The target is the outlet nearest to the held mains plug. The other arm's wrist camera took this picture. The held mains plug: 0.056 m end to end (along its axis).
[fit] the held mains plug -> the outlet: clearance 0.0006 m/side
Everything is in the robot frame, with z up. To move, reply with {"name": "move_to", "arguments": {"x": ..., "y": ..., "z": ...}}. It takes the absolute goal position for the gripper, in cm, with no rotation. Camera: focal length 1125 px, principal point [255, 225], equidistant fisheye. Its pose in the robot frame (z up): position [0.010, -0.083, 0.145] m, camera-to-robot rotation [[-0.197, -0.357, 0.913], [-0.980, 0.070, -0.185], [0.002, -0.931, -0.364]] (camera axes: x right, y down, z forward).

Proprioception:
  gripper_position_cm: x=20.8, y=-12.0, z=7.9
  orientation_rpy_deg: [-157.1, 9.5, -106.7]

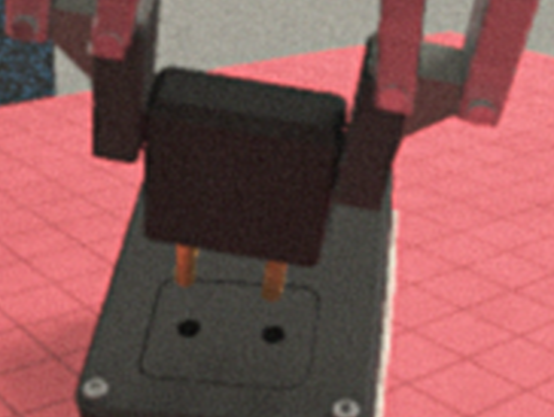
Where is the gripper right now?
x=20.8, y=-12.0, z=7.9
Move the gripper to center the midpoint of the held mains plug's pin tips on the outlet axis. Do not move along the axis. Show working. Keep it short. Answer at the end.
Now at x=20.8, y=-12.0, z=7.9
Move by x=-0.2, y=0.1, z=-0.1
x: 20.8 - 0.2 = 20.6
y: -12.0 + 0.1 = -11.9
z: 7.9 - 0.1 = 7.8
So: {"name": "move_to", "arguments": {"x": 20.6, "y": -11.9, "z": 7.8}}
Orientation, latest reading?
[-157.1, 9.5, -106.7]
